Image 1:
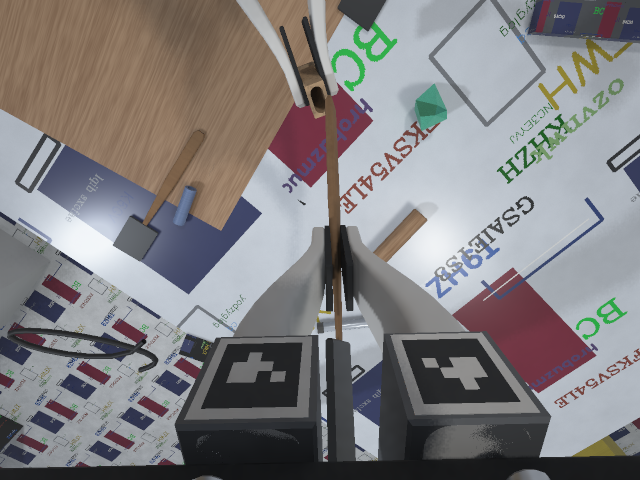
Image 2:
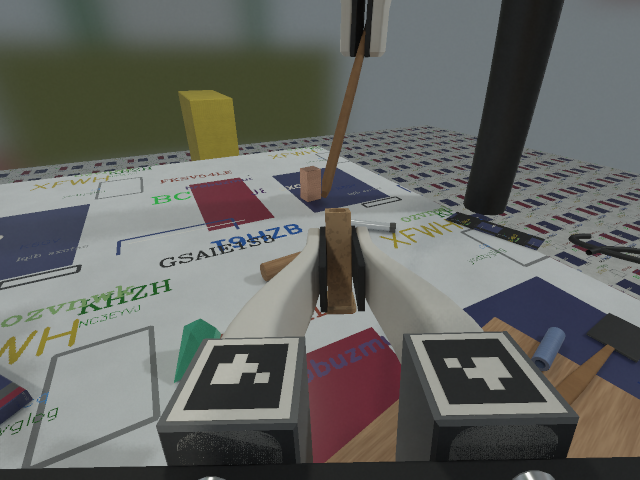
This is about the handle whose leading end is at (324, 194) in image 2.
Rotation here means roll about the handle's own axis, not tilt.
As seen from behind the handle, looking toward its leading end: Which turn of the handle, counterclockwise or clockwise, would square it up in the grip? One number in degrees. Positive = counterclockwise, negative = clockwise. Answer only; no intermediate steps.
-14

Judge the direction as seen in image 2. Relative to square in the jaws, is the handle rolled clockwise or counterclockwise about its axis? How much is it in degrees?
Clockwise, 14°

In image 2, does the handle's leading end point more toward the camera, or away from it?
Toward

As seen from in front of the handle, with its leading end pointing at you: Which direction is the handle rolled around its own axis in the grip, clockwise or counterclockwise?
Clockwise

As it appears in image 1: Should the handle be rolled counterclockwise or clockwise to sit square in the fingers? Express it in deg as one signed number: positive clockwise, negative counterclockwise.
+14
